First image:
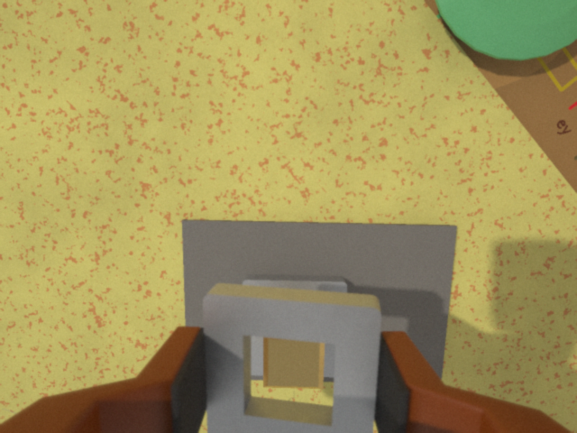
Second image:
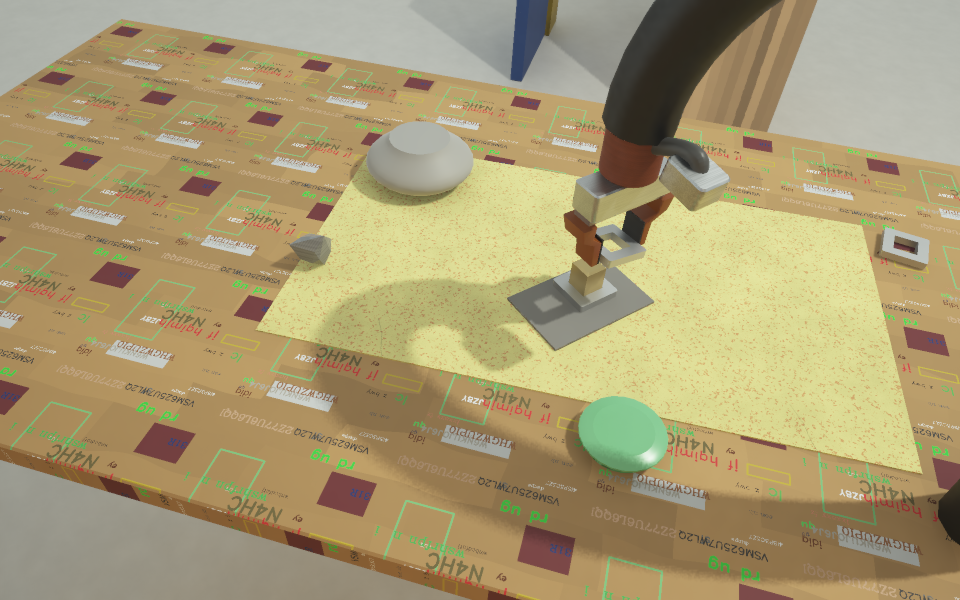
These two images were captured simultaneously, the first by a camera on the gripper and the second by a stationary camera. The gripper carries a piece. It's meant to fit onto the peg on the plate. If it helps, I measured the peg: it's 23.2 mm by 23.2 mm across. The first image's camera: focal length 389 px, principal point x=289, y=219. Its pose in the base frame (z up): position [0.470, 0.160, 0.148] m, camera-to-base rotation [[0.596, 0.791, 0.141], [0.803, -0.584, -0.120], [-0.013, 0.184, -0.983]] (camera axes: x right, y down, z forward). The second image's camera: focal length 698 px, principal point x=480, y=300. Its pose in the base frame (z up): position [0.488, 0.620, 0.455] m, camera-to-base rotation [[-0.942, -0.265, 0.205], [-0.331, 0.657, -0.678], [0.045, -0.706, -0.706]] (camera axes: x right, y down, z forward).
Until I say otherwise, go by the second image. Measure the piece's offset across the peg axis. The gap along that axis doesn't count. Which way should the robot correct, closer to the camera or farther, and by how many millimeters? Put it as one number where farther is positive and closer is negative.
+12.6 mm
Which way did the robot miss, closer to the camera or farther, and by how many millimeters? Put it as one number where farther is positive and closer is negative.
-12.6 mm
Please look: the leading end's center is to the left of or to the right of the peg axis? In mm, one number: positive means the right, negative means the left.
15.0
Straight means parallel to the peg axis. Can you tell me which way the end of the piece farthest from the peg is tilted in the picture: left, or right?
Right
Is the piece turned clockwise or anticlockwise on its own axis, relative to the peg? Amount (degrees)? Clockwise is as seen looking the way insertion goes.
0 degrees
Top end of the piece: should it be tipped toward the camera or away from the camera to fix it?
toward
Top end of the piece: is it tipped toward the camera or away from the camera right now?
away
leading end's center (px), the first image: x=292, y=363
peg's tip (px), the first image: x=293, y=363
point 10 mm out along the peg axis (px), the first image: x=293, y=379
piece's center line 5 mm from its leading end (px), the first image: x=289, y=374
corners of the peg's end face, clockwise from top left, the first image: x=268, y=339, x=320, y=340, x=318, y=387, x=267, y=386
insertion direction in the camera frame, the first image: [0.01, -0.18, 0.98]
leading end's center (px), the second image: x=609, y=249
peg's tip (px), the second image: x=589, y=263
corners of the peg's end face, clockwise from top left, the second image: x=575, y=261, x=591, y=254, x=603, y=266, x=588, y=273
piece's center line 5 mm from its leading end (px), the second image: x=611, y=244
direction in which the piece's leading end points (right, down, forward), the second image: [-0.15, 0.77, 0.62]
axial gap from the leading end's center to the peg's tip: 32.8 mm
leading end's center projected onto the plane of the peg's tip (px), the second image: x=603, y=275
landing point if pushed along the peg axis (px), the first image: x=292, y=314
